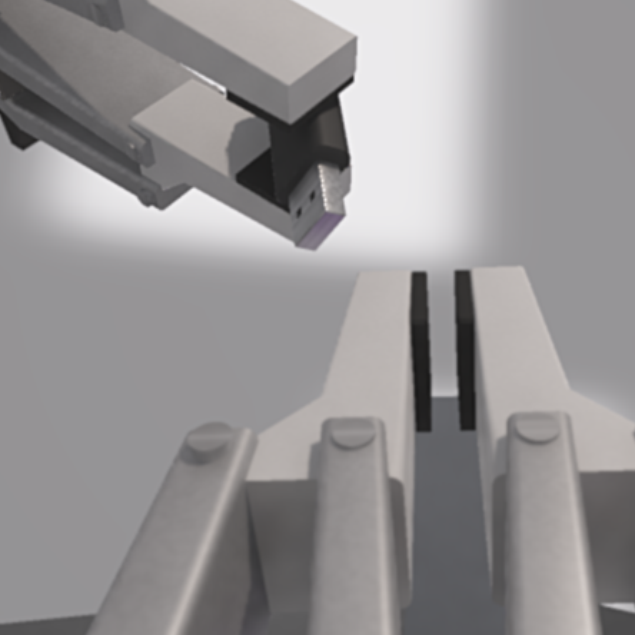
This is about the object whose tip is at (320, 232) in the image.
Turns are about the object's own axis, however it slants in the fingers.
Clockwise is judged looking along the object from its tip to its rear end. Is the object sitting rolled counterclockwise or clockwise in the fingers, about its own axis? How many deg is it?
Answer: 28° clockwise
